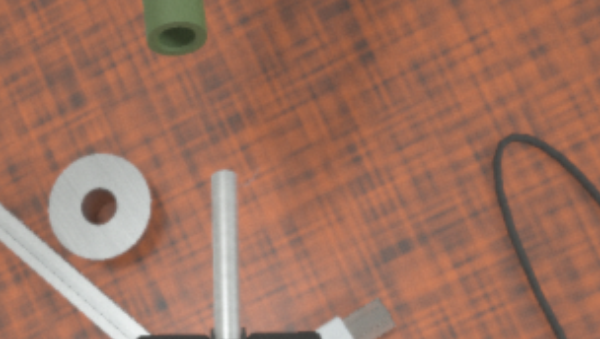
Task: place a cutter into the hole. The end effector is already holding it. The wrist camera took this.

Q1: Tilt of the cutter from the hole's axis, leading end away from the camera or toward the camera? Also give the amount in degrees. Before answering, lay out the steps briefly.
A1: If it were straight, the cutter would be seen about 70° from end-on
It's seen about 67° from end-on
Its rear end leans 70 - 67 = 3° toward the camera, so its leading end points away from the camera
Final answer: Away, 3 degrees
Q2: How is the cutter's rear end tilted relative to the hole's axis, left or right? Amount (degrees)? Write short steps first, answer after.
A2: Leading end at (224, 173)
20 mm back along its center line: (226, 290)
If it were straight, that would be at (237, 291)
The difference has a component of 10.6 px left
At about 6.03 px/mm, that's 10.6 / 6.03 = 1.8 mm
Its rear end leans asin(1.8 / 20) = 5° that way, so its leading end points right
Final answer: Left, 5 degrees
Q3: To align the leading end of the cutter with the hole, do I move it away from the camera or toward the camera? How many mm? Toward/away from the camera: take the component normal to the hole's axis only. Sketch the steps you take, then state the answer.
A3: Leading end at (224, 173), hole at (177, 39)
Gap along the axis ≈ 20.9 mm
Pushed straight in, it lands at (210, 53)
Its miss has a component of 18.3 px away from the camera
Scale that way ≈ 3.29 px/mm
Offset = 18.3 / 3.29 = 5.6 mm
Final answer: Toward, 5.6 mm
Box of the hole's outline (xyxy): [158, 28, 195, 49]
